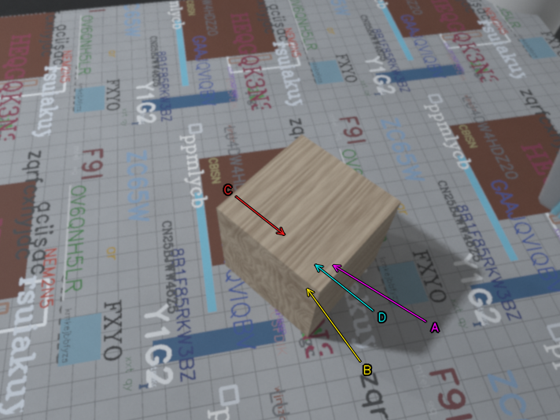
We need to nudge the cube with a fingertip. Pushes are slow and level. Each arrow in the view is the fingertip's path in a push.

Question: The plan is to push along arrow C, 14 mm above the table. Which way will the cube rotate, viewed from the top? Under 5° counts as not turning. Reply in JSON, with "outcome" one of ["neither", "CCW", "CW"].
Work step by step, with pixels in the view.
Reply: The push goes from (236, 196) to (283, 234).
In the view, it goes mostly right.
The center of mass is at (304, 236). Projected to the push's height, it's at (302, 250).
The push's line passes through the center of mass.
Pushing right, through the center of mass, slides it with almost no turn.
Answer: {"outcome": "neither"}
